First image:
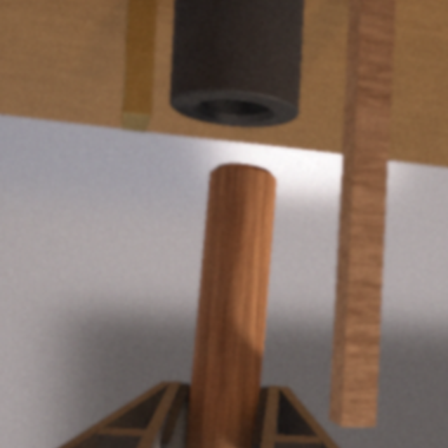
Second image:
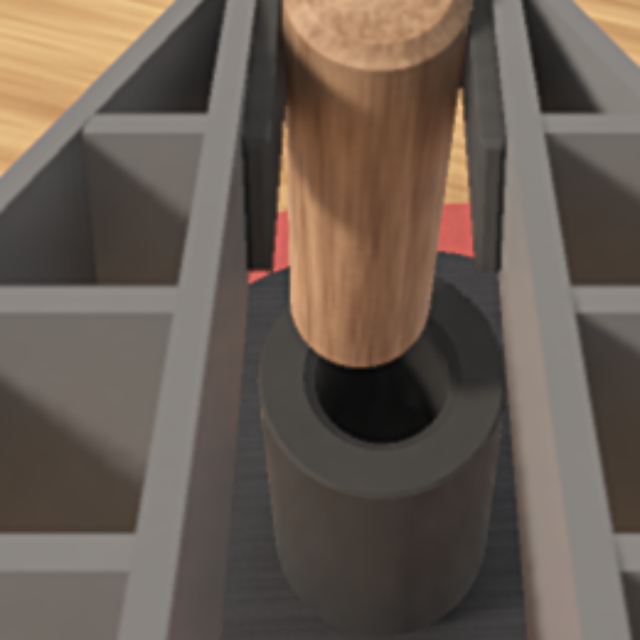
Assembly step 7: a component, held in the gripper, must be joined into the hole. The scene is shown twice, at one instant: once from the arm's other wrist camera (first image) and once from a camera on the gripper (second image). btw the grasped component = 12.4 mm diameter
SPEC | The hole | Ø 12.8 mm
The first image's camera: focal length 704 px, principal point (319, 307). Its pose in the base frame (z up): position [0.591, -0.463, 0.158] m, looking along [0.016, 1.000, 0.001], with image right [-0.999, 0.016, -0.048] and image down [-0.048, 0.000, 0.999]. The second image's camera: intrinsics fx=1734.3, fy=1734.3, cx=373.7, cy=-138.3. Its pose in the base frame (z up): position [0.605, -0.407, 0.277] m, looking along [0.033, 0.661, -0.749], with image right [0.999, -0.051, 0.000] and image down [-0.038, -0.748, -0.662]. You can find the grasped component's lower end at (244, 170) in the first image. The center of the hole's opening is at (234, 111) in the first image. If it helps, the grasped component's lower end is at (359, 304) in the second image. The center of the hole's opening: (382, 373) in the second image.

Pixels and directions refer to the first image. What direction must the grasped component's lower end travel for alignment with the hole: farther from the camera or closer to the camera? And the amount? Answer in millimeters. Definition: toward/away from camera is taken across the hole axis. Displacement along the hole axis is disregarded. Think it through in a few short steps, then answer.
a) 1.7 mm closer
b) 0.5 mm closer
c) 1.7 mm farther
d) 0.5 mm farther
The first image: tip at (244, 170), hole at (234, 111)
The second image: tip at (359, 304), hole at (382, 373)
Let g be the gap along the axis, d the offset away from the first image's camera, and s the offset to the right in the first image
s ≈ 2.2 mm
In the first image it looks 10.4 mm out along the axis: 0.97 g + 0.26 d = 10.4
In the second image it looks 6.0 mm out along the axis: 0.42 g + 0.9 d + 0.07 s = 6.0
Solving: g = 10.3 mm, d = 1.7 mm
So: a
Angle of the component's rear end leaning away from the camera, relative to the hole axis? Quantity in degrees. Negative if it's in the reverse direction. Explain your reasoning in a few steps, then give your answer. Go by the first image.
If it were straight, the component would be seen about 79° from end-on
It's seen about 74° from end-on
Its rear end leans 79 - 74 = 5° closer to the camera, so its tip points farther from the camera
So: -5
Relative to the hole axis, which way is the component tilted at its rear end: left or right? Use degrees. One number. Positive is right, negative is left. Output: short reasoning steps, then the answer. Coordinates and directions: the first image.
Tip at (244, 170)
50 mm back along its center line: (220, 444)
If it were straight, that would be at (231, 441)
The difference has a component of 10.1 px left
At about 5.56 px/mm, that's 10.1 / 5.56 = 1.8 mm
Its rear end leans asin(1.8 / 50) = 2° that way, so its tip points right
So: -2
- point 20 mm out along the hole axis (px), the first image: (229, 221)
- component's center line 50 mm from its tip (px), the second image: (376, 15)
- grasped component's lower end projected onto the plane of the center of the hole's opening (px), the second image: (360, 355)
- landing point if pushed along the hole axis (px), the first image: (246, 114)
